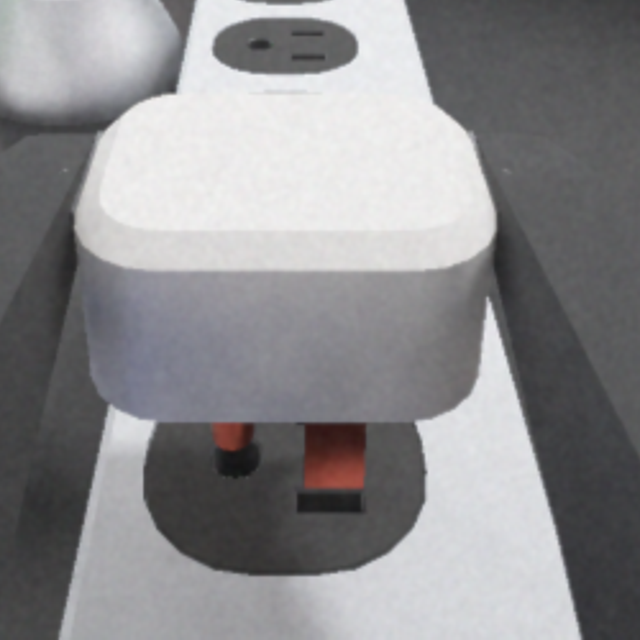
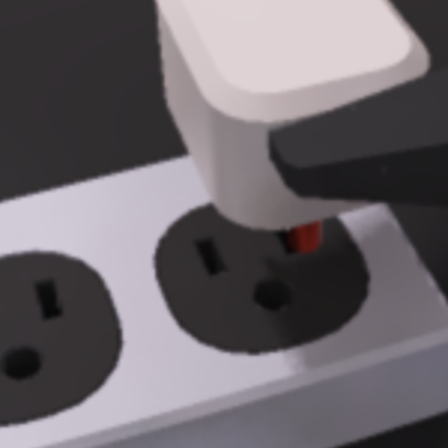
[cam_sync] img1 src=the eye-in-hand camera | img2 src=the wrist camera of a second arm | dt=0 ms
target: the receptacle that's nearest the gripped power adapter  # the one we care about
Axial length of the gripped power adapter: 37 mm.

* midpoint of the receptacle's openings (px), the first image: (285, 455)
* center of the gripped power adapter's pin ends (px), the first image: (285, 436)
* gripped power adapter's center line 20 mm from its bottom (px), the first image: (285, 295)
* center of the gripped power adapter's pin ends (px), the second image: (290, 217)
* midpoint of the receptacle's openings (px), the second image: (260, 267)
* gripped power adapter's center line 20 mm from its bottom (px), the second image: (288, 111)
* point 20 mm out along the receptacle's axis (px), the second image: (255, 168)
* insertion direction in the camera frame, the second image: [-0.02, 0.74, 0.67]
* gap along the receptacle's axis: 9 mm
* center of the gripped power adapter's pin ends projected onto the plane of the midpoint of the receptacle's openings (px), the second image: (291, 258)
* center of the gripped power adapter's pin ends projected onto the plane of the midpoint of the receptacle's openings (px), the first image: (285, 491)

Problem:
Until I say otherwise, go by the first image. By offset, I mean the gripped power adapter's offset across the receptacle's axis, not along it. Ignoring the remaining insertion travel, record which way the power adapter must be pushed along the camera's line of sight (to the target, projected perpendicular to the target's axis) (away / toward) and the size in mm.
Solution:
Away, 5 mm

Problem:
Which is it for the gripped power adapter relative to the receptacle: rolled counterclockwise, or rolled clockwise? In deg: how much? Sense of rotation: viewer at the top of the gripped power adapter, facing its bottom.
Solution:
0°
